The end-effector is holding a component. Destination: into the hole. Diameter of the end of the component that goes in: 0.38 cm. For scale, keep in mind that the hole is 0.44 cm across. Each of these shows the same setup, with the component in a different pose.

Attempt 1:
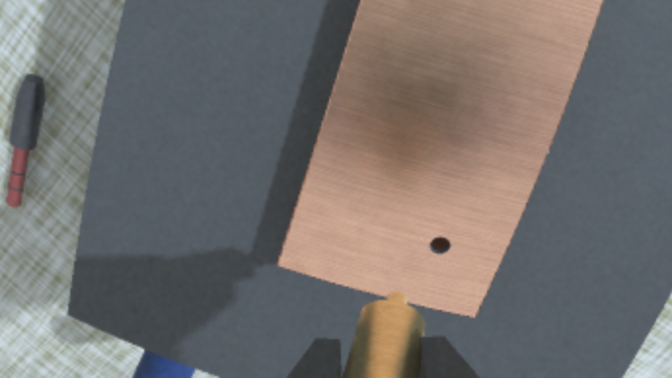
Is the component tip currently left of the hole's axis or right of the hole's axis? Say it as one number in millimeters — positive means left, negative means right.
9
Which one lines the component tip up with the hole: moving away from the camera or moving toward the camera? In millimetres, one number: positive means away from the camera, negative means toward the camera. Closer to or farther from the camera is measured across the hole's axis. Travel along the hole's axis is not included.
3
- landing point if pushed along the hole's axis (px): (399, 237)

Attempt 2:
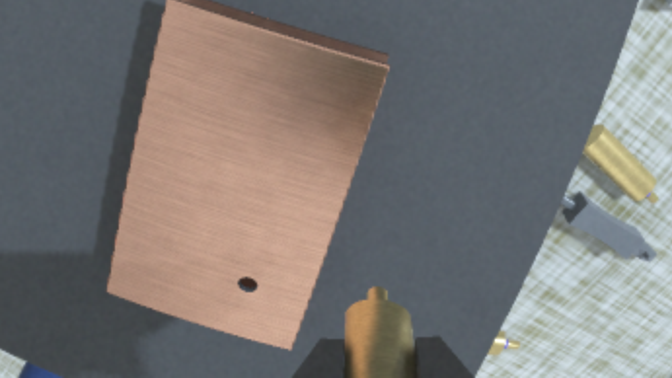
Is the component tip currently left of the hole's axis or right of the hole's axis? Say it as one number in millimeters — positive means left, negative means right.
-27
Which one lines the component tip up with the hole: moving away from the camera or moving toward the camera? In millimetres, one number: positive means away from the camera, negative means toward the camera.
22
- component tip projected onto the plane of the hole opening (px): (375, 225)

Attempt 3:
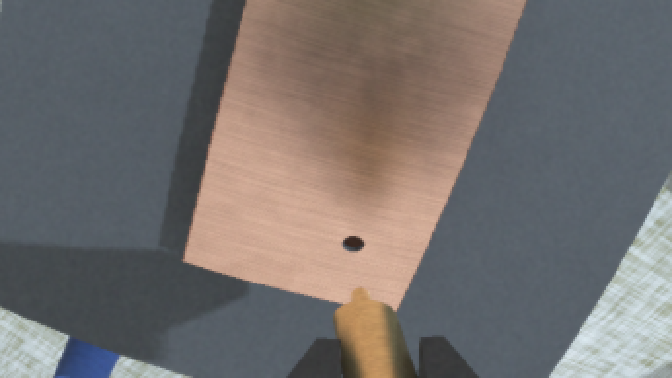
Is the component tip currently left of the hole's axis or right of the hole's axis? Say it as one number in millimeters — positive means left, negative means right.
-1
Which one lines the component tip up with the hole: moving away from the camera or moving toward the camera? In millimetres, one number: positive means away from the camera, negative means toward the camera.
-1
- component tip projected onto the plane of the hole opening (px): (359, 248)

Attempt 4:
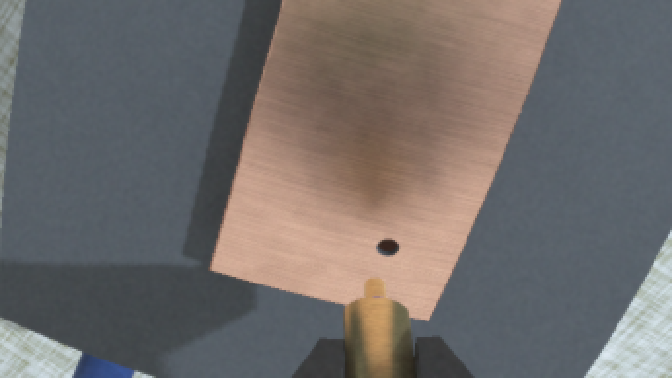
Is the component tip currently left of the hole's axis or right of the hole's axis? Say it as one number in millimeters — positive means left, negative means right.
3
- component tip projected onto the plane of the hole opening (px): (373, 248)

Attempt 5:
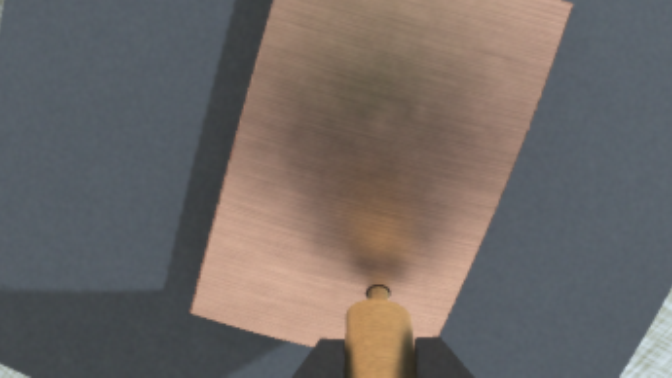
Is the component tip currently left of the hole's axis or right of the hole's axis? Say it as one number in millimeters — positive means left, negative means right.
0
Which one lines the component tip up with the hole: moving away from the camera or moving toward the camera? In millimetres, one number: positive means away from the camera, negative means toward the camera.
0
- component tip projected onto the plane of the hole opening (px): (378, 293)
